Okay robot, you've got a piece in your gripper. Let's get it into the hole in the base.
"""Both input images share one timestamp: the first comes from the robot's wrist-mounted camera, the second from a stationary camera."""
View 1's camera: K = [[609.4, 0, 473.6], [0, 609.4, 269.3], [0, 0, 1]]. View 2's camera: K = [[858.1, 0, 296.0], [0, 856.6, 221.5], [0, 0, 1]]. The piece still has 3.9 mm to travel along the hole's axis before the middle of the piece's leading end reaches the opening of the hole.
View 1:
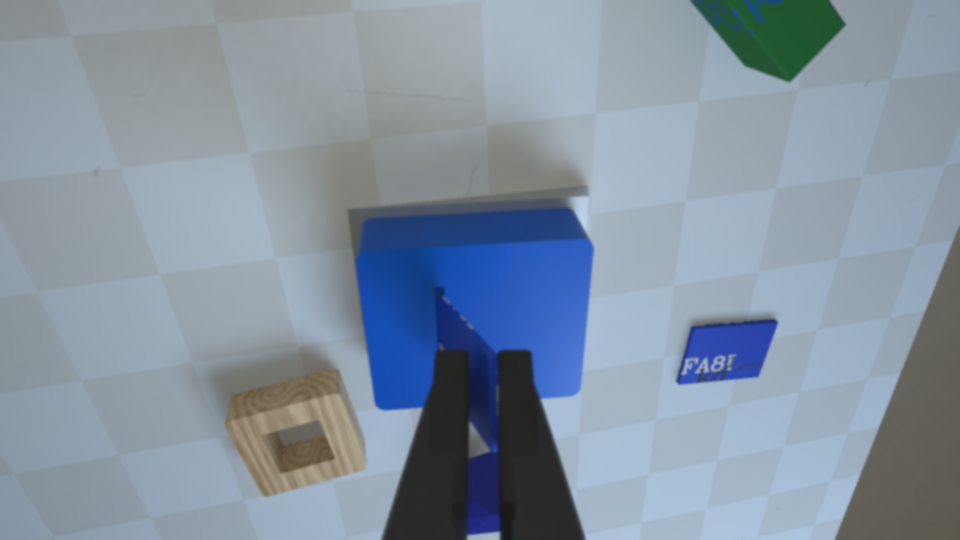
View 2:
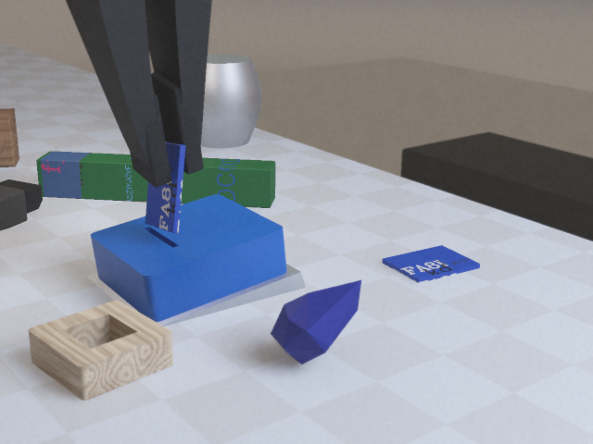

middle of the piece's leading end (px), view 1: (442, 339)
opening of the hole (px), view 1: (441, 326)
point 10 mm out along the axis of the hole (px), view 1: (443, 350)
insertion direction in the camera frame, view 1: [-0.09, -0.50, 0.86]
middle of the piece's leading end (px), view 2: (161, 228)
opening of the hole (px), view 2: (160, 236)
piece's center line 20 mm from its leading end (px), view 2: (165, 175)
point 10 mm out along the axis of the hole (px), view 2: (156, 212)
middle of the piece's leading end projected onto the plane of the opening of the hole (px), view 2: (162, 237)
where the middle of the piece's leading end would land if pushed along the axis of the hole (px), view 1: (442, 330)
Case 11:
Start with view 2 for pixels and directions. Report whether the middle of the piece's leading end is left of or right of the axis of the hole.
right
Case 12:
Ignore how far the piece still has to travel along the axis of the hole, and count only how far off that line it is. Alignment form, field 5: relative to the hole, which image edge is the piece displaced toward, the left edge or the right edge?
Right edge
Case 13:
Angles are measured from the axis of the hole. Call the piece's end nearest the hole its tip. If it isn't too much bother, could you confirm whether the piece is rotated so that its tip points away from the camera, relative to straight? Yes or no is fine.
No
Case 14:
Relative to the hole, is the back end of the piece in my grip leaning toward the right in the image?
Yes
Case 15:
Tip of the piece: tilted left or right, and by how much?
Left by 13°
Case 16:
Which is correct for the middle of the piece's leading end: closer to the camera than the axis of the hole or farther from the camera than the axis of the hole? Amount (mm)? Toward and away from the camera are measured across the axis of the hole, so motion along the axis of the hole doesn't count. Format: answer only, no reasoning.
1.2 mm closer
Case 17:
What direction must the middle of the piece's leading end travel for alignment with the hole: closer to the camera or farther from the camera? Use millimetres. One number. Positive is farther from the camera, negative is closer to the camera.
1.2
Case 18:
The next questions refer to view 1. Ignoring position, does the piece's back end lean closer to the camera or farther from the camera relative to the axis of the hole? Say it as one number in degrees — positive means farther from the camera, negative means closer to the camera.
-8
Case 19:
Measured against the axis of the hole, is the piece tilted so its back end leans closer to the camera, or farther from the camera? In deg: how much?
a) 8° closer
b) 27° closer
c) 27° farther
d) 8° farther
a
